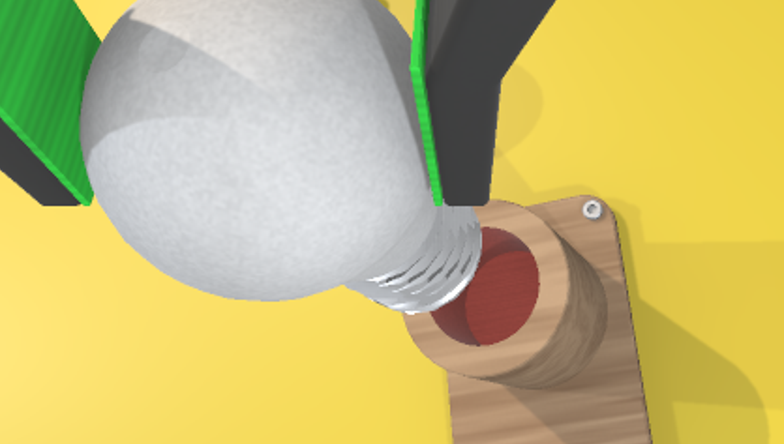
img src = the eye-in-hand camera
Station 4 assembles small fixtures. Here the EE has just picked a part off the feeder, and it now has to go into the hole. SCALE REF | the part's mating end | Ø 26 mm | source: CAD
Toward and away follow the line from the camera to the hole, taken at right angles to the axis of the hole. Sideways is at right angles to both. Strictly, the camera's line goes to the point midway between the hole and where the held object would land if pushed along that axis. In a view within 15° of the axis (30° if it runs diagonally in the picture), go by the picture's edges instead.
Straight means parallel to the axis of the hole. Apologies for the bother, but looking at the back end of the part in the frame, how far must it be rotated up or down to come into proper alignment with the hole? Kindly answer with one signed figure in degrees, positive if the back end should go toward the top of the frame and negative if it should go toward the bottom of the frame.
-4.4°
